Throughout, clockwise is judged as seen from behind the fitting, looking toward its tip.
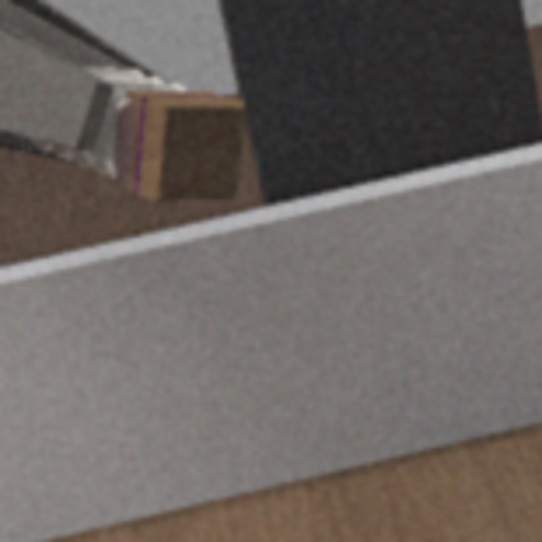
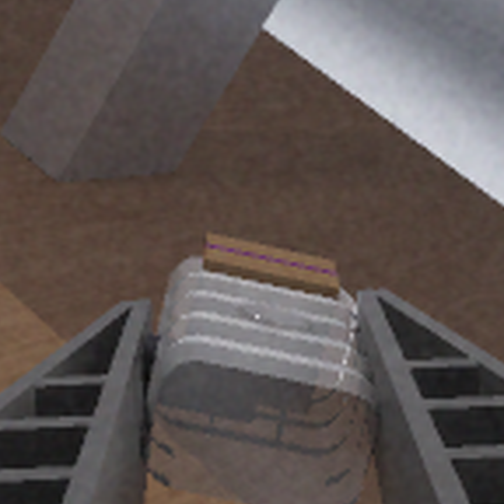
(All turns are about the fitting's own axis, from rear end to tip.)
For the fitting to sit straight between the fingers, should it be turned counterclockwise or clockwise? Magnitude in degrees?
counterclockwise, 16 degrees

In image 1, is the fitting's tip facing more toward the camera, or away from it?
toward

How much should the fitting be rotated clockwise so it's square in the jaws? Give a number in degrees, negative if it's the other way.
-16
